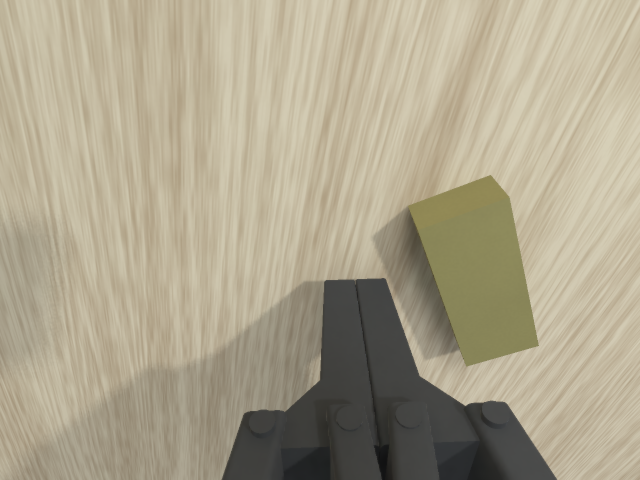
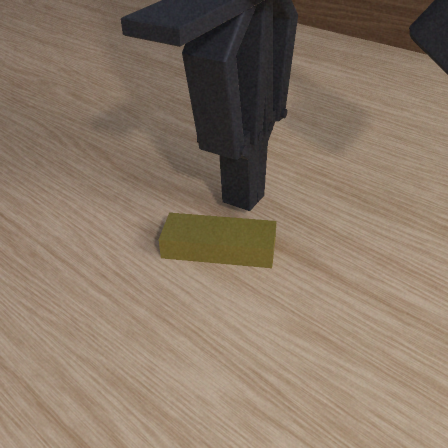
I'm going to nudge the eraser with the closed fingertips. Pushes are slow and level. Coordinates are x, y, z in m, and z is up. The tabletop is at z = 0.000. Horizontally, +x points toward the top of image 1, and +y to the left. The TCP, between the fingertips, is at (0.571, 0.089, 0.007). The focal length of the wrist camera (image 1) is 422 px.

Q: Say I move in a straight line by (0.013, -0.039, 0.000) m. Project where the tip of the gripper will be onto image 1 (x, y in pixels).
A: (508, 262)

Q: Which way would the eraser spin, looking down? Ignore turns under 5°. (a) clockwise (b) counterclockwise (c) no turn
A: a
